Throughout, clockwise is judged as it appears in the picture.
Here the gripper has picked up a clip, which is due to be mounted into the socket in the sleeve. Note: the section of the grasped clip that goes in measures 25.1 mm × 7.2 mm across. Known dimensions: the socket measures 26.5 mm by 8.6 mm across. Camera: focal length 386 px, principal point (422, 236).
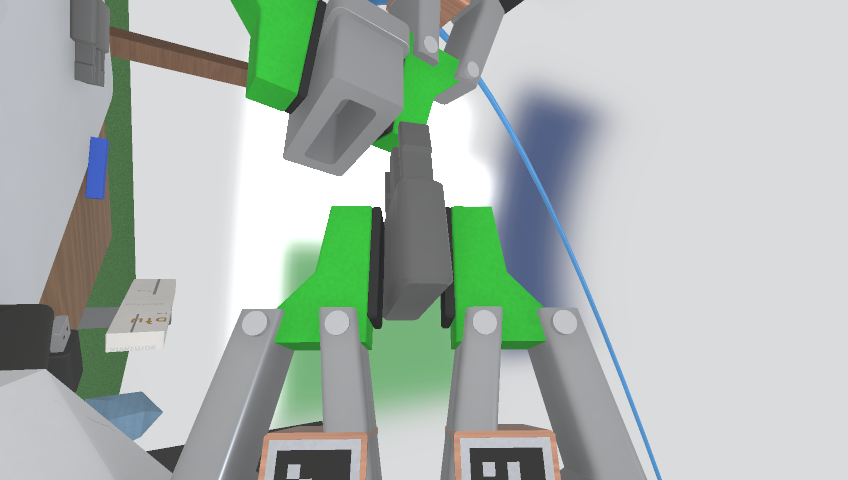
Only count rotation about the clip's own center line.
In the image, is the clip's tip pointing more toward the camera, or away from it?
Away

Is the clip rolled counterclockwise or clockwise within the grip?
Clockwise

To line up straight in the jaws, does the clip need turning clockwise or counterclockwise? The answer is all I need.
Counterclockwise
